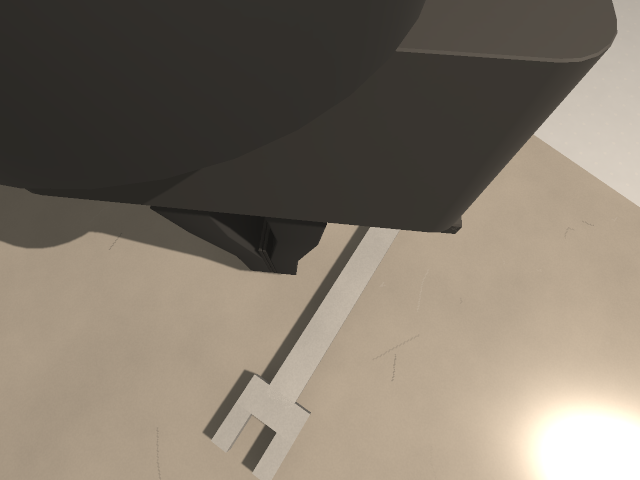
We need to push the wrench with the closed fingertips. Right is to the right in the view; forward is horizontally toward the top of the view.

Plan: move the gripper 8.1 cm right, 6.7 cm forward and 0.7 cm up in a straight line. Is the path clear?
Yes
